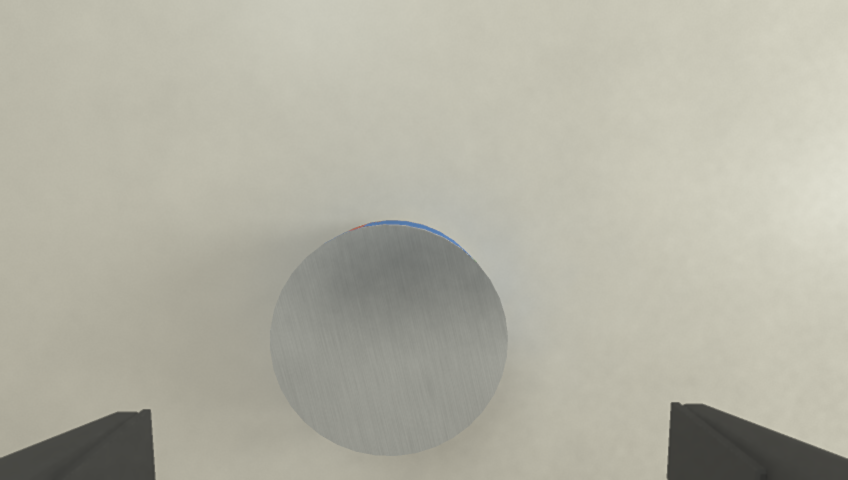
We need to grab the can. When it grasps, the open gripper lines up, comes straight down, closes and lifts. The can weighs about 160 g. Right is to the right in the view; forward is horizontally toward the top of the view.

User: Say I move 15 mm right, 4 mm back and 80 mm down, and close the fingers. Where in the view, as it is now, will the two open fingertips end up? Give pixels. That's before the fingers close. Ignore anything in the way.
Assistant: (321, 334) and (583, 331)

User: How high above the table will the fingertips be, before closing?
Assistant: 24 mm

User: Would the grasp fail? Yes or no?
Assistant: Yes
